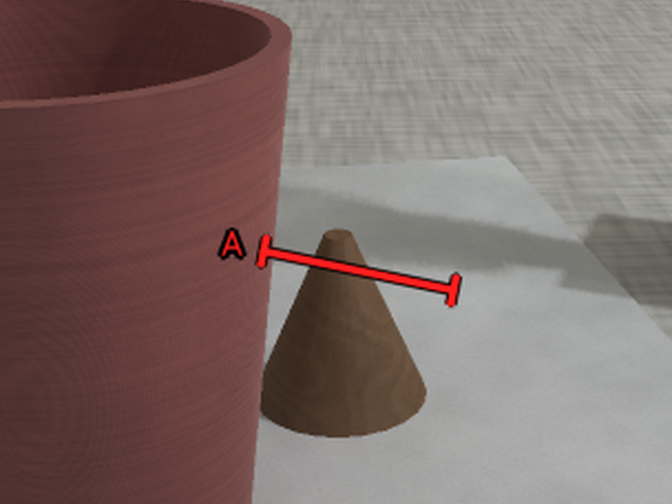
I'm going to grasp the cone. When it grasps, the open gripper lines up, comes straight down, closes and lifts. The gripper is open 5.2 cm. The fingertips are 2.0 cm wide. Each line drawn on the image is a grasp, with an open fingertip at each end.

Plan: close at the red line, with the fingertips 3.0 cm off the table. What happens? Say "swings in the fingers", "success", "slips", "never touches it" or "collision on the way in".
success
